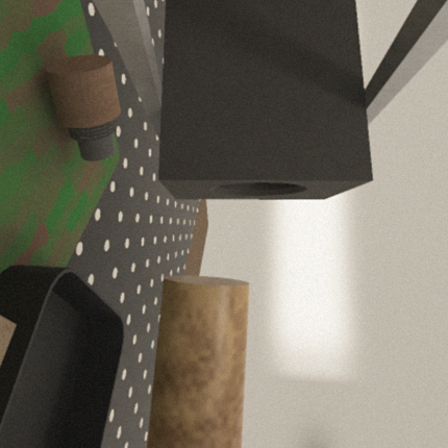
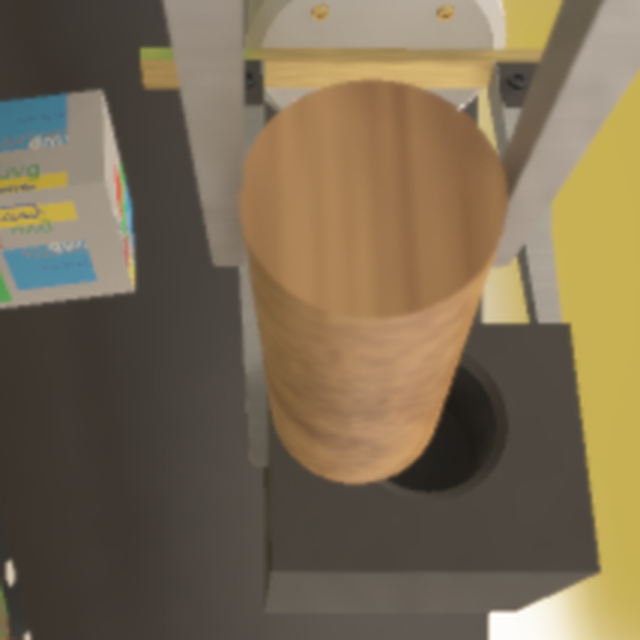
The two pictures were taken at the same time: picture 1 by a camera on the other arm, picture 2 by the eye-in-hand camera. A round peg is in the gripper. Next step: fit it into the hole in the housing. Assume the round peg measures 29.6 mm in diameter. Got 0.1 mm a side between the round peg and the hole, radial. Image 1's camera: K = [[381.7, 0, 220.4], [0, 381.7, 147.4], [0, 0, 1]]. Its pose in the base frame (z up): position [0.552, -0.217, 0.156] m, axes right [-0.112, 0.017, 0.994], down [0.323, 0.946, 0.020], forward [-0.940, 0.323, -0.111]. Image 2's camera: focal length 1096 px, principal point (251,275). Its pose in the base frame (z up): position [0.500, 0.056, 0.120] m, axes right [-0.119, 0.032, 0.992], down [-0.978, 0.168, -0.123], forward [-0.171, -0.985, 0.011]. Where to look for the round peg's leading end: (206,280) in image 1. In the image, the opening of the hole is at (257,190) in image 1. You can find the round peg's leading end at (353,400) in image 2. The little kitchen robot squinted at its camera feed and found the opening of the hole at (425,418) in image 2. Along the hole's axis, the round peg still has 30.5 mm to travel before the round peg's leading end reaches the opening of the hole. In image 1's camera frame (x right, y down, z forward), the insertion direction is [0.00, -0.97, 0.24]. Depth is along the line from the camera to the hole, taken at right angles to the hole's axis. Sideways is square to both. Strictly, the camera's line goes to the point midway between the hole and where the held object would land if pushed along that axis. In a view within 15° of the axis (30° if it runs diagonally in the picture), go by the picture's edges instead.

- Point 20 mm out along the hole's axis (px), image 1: (259,248)
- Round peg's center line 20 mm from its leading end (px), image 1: (202,343)
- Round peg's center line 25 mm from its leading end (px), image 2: (357,354)
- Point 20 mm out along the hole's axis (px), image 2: (441,389)
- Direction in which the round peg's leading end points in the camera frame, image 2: [0.06, 0.39, 0.92]
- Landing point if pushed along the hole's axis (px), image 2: (339,443)
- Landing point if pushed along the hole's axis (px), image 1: (207,191)

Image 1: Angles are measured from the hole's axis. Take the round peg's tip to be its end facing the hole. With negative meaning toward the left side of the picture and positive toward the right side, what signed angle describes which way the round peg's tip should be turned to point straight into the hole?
-3.9°

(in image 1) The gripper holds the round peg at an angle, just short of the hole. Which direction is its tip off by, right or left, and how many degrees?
Right, 3.9 degrees

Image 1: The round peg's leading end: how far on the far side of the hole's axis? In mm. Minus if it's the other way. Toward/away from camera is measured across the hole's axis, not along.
5

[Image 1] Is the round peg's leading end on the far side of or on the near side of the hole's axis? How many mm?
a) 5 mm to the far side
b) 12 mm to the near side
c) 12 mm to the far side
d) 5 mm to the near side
a

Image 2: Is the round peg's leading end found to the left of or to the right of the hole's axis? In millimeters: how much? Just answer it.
14 mm left

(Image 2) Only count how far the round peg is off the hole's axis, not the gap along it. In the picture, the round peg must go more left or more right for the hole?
More right

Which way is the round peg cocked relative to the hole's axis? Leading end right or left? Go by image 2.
Right

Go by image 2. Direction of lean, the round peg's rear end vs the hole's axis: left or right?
Left

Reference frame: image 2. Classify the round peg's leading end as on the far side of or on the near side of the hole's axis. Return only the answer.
Near side
